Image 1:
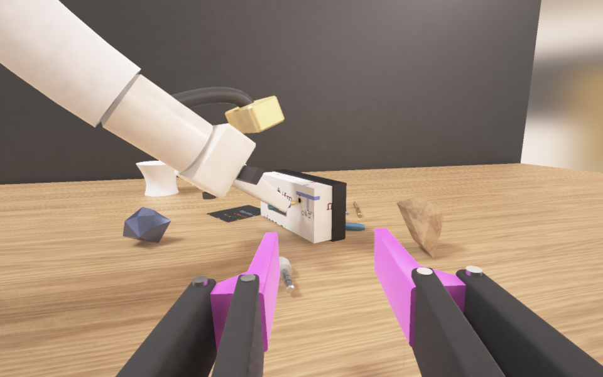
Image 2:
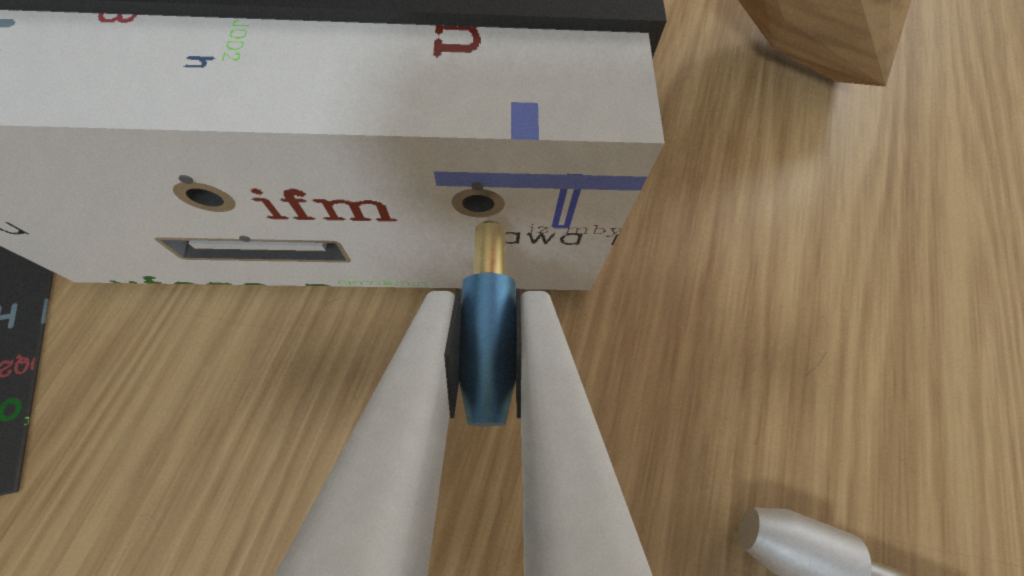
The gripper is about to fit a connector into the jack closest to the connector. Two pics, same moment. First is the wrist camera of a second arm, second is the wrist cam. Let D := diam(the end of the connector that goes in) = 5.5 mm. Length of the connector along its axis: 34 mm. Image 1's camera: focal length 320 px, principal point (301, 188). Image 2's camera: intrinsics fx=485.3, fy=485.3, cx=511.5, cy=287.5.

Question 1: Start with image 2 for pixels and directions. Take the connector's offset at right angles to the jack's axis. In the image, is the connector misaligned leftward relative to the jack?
No

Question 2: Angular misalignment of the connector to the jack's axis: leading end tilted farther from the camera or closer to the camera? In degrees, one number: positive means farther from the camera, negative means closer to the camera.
-1

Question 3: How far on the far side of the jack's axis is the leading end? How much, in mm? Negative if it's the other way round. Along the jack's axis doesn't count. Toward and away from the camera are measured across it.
1

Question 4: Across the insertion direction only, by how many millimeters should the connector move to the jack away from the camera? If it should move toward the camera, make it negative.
-1 mm

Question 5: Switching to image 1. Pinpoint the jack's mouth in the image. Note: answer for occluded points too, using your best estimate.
(299, 200)

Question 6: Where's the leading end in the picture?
(297, 202)

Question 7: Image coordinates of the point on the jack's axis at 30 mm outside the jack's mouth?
(275, 203)

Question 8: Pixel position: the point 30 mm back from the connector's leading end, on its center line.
(272, 206)

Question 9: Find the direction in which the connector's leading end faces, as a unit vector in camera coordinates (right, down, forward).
[0.85, -0.12, 0.52]

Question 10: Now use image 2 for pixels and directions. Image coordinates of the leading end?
(490, 226)

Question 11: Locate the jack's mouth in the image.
(478, 203)

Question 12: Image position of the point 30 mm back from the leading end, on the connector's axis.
(487, 396)

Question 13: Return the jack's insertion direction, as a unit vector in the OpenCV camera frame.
[0.00, -0.93, 0.38]

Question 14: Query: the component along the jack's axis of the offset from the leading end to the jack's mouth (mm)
4 mm

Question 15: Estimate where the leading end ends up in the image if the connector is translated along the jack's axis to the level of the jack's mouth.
(490, 206)

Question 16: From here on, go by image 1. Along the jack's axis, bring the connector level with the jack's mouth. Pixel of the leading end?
(300, 201)

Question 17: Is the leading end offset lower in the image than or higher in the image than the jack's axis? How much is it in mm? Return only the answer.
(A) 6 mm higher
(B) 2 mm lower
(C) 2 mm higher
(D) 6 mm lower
B

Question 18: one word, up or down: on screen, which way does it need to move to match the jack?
up

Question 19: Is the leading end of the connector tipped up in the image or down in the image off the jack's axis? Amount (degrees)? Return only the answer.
Up, 1 degree
